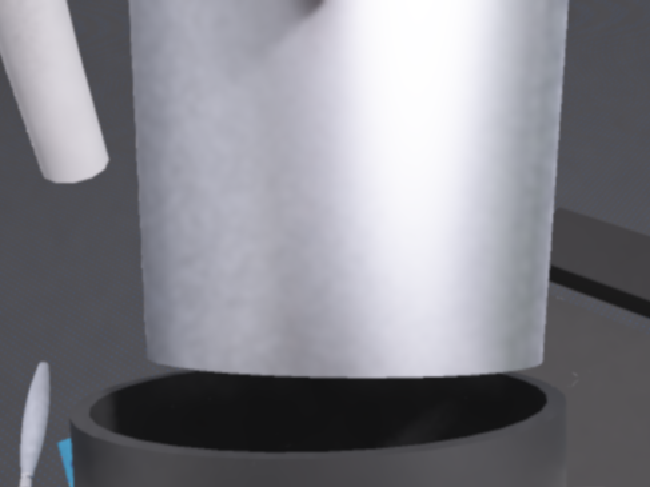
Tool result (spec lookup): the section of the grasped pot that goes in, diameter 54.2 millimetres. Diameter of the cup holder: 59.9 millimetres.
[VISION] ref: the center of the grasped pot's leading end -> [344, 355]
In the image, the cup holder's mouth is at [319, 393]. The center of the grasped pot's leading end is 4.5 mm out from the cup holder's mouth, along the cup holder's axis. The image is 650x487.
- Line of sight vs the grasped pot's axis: 85°
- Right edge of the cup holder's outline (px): [538, 387]
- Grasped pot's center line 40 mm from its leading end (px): [347, 68]
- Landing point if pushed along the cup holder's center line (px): [344, 386]
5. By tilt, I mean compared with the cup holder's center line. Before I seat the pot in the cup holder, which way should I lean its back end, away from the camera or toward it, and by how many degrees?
Toward the camera, by 3 degrees.
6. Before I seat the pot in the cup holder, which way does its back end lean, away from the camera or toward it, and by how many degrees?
Away from the camera, by 3 degrees.
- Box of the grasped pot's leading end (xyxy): [148, 341, 540, 377]
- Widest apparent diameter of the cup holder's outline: 455 px
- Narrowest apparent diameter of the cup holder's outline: 92 px
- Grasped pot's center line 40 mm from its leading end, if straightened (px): [337, 64]
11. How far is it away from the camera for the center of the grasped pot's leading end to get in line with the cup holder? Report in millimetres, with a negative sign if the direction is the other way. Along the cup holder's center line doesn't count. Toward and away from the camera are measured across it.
-4.4
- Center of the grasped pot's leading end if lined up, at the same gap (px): [318, 360]
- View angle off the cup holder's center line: 79°
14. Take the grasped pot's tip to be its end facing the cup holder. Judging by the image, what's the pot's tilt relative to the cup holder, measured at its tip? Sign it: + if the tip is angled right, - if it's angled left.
-2°
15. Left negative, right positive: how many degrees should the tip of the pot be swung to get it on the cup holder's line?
2°
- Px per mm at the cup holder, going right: 7.4
